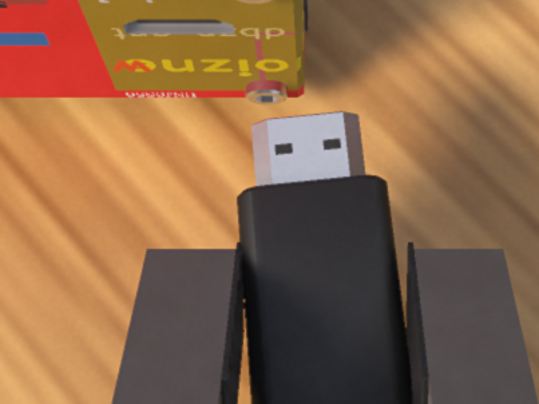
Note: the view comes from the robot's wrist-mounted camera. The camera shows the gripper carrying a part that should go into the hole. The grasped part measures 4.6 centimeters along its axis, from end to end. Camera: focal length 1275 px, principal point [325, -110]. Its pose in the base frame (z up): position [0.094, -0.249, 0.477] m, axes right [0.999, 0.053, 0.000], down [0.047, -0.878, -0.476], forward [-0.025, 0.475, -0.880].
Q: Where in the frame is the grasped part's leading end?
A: [304, 119]

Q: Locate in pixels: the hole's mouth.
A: [178, 26]

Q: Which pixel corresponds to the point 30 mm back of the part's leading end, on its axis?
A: [328, 361]

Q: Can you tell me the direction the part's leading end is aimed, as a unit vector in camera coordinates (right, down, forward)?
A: [-0.10, -0.88, 0.47]

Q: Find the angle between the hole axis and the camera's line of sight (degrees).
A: 67.8°

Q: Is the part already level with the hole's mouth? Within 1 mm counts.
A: No

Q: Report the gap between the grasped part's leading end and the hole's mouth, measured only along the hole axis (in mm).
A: 12 mm

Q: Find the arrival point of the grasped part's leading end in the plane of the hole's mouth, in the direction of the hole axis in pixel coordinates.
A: [305, 34]

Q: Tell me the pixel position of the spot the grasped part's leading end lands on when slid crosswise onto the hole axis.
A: [173, 112]

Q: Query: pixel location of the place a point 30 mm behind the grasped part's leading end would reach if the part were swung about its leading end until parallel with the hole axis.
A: [303, 363]

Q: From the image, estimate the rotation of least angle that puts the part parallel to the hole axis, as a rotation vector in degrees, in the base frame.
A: [0, 0, -6]

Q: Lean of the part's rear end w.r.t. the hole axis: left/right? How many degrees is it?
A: Right, 5.9°

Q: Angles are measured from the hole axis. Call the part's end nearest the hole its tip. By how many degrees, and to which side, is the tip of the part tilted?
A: 5.9° to the left

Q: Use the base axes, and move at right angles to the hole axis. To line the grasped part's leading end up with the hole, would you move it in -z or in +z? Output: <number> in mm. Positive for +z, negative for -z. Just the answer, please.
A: 3

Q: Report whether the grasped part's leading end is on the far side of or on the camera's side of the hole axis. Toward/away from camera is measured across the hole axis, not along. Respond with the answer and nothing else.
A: Far side

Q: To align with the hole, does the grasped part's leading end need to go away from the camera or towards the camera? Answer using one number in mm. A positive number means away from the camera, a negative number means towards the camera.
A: -2

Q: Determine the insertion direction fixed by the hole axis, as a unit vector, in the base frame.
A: [-0.05, 1.00, 0.00]

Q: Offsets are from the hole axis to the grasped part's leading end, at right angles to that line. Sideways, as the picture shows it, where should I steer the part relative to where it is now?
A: Further left

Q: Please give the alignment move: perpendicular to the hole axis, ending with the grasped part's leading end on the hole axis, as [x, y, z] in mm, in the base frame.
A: [-16.8, -0.9, 2.8]

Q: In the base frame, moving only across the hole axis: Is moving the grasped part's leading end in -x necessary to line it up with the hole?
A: Yes
